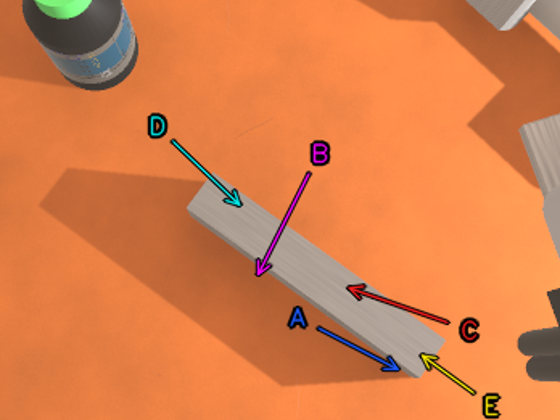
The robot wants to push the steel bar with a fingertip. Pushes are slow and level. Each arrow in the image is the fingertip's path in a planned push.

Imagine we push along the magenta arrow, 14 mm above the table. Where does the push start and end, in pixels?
From (308, 173) to (258, 274)

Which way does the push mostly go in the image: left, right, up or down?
down

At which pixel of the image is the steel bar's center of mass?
(313, 275)

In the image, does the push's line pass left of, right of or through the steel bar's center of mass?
Left of it

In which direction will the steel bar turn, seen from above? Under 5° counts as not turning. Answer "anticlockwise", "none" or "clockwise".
anticlockwise
